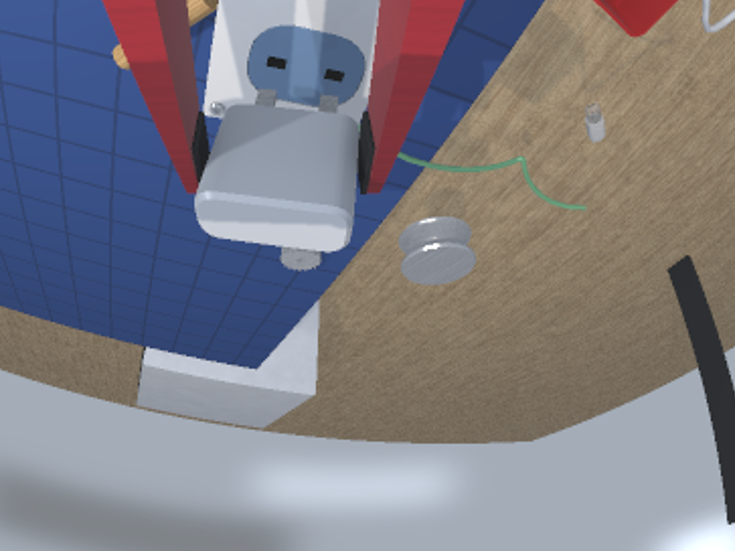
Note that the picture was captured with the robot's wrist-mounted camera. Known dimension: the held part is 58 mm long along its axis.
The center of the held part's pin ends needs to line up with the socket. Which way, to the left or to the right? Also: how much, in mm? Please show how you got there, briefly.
Tip at (298,95), socket at (305,69)
Gap along the axis ≈ 11.7 mm
Pushed straight in, it lands at (300,76)
Its miss has a component of 5.1 px to the left
Scale that way ≈ 2.69 px/mm
Offset = 5.1 / 2.69 = 1.9 mm
Answer: Right, 1.9 mm
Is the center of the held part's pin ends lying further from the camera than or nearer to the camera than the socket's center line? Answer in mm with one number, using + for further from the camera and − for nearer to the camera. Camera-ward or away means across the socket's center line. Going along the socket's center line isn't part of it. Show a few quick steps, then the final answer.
Tip at (298,95), socket at (305,69)
Gap along the axis ≈ 11.7 mm
Pushed straight in, it lands at (300,76)
Its miss has a component of 7.3 px further from the camera
Scale that way ≈ 2.15 px/mm
Offset = 7.3 / 2.15 = 3.4 mm
Answer: +3.4
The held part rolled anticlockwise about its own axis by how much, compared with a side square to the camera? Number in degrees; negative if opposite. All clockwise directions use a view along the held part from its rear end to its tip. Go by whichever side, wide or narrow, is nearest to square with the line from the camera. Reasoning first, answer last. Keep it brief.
Across its tip, its midline runs from (259,92) to (338,99)
Square to the camera, that would run from (259,87) to (337,104)
So it's rolled about 8° anticlockwise
Answer: +8
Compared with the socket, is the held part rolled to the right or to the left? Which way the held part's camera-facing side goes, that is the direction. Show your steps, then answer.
Across its tip, its midline runs from (259,92) to (338,99)
Matched to the socket, that would run from (260,85) to (336,106)
So it's rolled about 12° to the left
Answer: Left
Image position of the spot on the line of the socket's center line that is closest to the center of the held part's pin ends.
(304,88)
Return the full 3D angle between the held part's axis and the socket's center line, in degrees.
5 degrees
